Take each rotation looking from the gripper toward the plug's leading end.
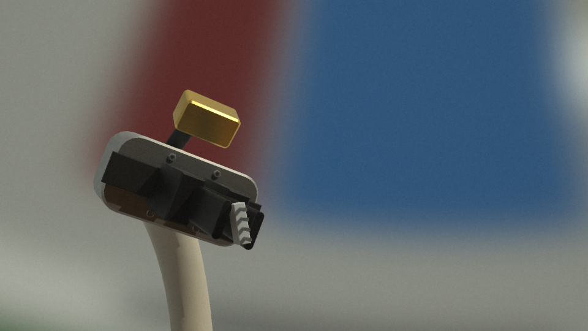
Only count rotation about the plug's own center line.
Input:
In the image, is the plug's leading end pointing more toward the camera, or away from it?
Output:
toward

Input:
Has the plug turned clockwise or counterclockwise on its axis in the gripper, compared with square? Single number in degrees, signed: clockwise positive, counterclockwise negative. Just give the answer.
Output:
28
